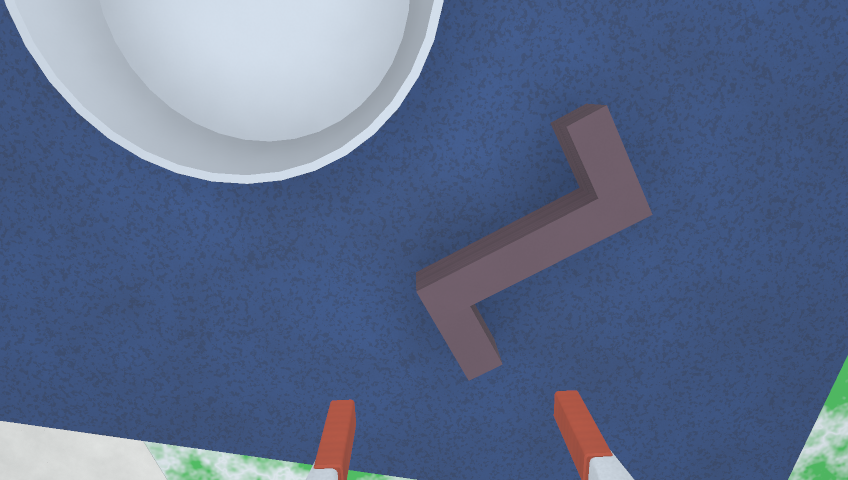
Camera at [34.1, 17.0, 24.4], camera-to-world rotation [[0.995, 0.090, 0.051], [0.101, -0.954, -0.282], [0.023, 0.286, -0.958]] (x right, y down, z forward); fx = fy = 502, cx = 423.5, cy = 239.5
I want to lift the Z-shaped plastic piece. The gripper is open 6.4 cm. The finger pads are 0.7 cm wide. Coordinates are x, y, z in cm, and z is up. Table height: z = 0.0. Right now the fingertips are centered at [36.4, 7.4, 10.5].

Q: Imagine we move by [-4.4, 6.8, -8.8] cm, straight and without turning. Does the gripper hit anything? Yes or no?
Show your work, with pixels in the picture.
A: Path of the gripper's tip: [454, 408] to [359, 150]
Height above the table: 10.5 cm to 1.7 cm
After 9.9 cm, a finger hits the pan at [282, 179].
Answer: Yes

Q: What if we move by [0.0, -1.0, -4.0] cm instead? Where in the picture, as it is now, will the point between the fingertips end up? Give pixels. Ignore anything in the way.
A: [444, 369]

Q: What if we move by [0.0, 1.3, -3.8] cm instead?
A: [450, 320]

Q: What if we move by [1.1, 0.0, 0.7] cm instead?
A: [493, 425]

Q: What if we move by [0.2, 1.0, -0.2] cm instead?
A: [464, 377]

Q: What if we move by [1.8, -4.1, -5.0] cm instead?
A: [476, 422]

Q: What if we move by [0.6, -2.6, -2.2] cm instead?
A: [458, 433]

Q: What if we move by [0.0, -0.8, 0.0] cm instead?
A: [452, 428]

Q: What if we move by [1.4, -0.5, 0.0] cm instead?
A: [494, 425]
